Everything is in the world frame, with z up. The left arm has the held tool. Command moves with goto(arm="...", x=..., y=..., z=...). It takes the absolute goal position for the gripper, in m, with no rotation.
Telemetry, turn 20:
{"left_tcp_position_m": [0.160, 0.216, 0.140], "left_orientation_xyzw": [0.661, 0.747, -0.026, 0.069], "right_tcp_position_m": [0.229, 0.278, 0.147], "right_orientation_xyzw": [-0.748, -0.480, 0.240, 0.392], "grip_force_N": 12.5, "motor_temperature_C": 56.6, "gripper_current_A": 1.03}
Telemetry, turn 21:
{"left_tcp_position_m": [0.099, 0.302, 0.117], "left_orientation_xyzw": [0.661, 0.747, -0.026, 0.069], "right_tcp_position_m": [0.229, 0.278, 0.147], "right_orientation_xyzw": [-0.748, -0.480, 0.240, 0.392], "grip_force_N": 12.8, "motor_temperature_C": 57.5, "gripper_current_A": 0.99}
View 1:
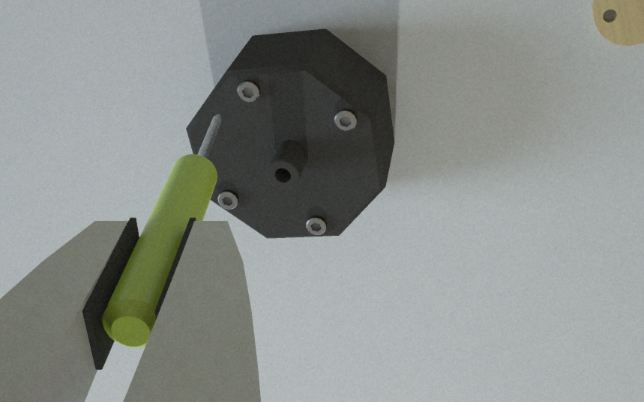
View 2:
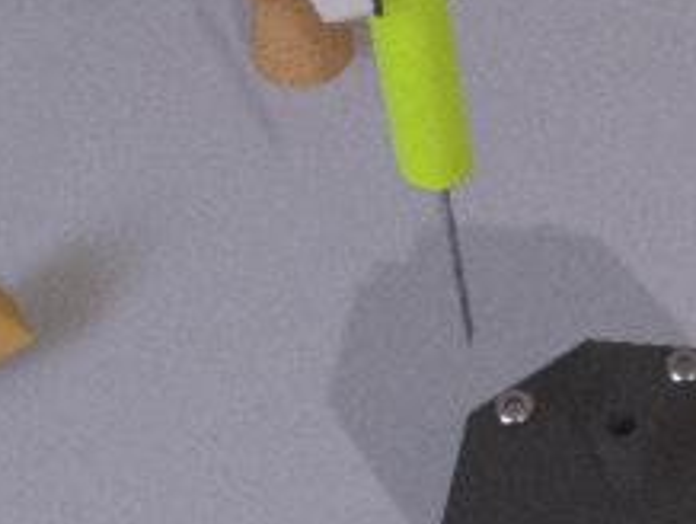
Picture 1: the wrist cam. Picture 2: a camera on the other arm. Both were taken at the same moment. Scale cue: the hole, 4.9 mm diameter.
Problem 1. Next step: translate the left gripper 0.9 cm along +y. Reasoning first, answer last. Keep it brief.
Now at [0.099, 0.302, 0.117]
Move by [0.000, 0.009, 0.000]
x: 0.099 + 0.000 = 0.099
y: 0.302 + 0.009 = 0.311
z: 0.117 + 0.000 = 0.117
Answer: goto(arm="left", x=0.099, y=0.311, z=0.117)
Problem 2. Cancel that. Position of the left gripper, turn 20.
[0.160, 0.216, 0.140]
